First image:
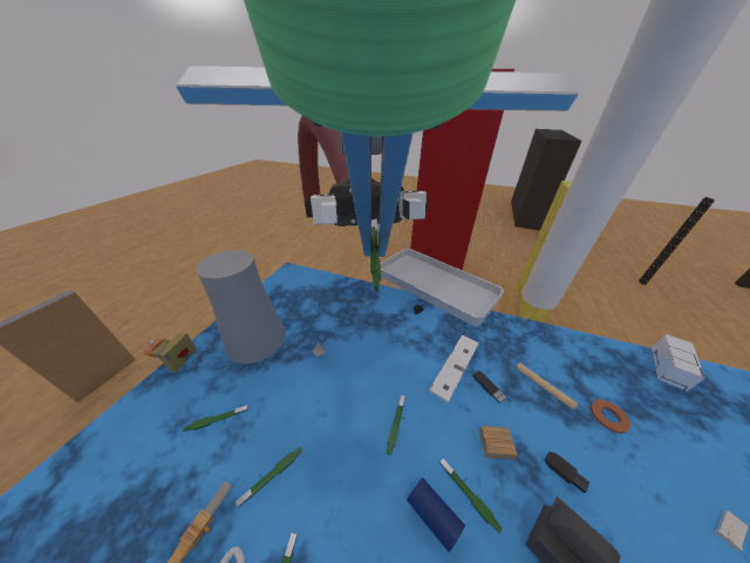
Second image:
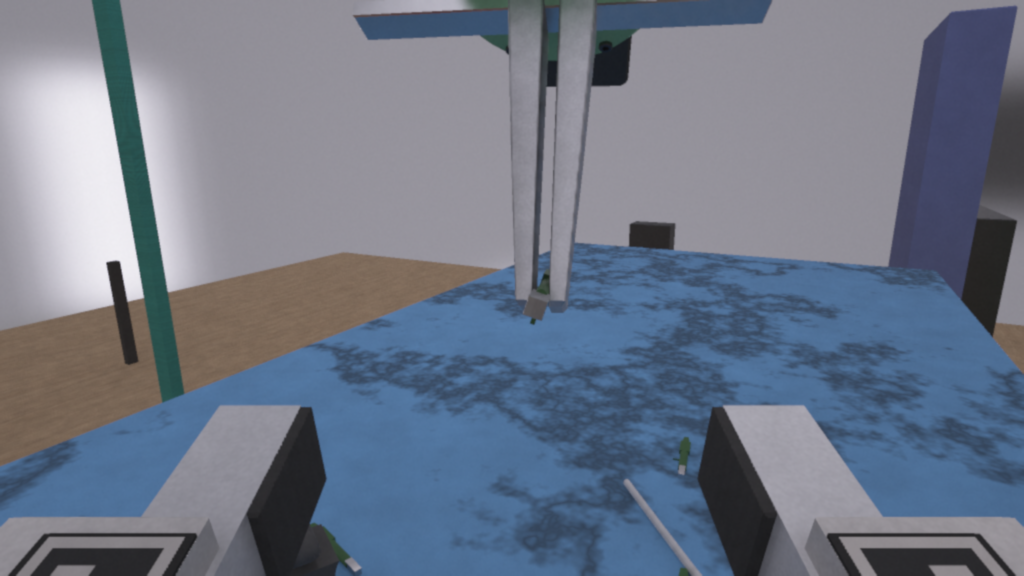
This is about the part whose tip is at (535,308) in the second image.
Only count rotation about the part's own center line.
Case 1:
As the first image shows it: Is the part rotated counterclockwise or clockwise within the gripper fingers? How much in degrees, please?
Counterclockwise, 18°
